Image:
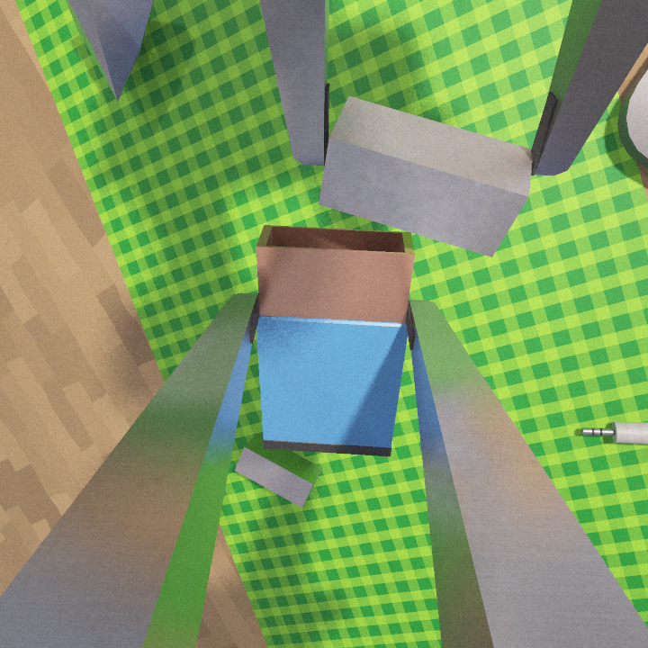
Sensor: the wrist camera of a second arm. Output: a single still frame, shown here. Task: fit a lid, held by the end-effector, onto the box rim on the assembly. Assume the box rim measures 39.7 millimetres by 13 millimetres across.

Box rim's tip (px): (336, 239)
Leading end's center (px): (410, 209)
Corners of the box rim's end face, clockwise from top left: (264, 224), (410, 232), (415, 254), (255, 246)
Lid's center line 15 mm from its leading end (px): (428, 159)
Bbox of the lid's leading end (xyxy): [318, 164, 498, 258]
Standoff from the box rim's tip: 9.2 mm
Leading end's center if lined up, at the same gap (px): (337, 205)
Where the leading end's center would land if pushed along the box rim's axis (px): (406, 242)
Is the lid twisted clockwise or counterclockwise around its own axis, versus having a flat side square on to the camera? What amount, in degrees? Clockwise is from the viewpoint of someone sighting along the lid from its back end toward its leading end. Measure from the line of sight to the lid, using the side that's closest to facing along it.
Counterclockwise, 2.8°
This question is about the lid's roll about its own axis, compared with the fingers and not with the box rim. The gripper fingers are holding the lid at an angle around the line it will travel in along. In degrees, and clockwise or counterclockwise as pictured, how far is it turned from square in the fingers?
12.6 degrees, clockwise
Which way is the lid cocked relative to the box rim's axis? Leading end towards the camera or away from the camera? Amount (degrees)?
Away, 20.4°
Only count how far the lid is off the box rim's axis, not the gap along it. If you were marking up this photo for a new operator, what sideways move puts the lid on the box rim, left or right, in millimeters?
Left, 18.1 mm
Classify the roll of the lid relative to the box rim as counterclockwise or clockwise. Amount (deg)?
Clockwise, 11.3°
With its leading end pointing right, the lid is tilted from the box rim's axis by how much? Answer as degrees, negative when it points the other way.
-8.2
